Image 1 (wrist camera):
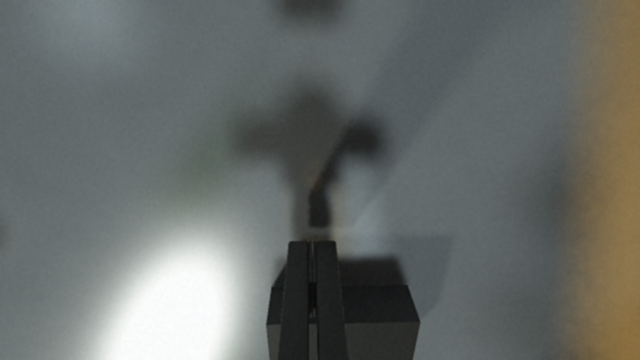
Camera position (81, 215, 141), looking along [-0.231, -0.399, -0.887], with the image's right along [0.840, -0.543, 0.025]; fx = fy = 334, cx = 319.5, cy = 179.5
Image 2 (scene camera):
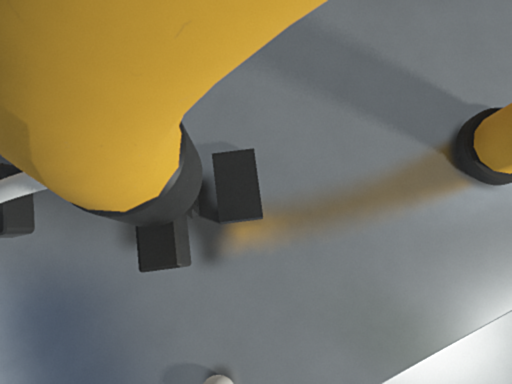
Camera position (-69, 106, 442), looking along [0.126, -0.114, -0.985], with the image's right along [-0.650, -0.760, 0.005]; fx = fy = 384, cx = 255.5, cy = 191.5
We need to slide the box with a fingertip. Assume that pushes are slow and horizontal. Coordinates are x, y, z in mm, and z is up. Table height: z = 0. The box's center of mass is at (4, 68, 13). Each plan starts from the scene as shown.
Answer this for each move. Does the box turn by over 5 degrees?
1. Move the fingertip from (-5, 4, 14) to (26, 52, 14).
Yes.
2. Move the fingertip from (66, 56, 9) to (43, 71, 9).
Yes.
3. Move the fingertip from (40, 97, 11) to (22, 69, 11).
Yes.
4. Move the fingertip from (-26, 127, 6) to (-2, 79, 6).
No.
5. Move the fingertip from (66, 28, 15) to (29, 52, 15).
No.
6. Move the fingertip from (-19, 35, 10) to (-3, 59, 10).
No.
